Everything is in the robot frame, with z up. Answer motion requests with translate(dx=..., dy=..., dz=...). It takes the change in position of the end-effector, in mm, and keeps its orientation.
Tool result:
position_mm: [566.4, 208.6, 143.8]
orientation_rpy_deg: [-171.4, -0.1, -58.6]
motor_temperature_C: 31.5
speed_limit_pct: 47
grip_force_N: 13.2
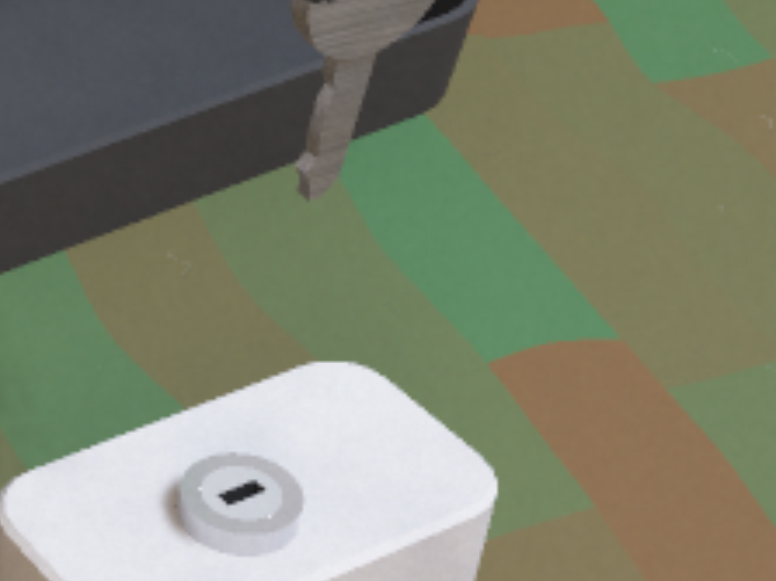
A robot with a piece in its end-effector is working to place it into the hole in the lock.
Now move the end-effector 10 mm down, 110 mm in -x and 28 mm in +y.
translate(dx=-110.0, dy=28.0, dz=-10.0)
